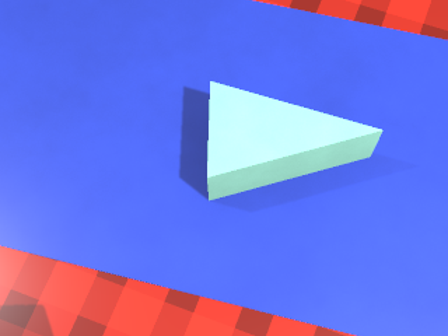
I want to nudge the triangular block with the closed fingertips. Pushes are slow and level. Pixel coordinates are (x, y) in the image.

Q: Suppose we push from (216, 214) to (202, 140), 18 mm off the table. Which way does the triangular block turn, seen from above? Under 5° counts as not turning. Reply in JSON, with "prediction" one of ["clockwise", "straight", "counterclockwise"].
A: {"prediction": "clockwise"}
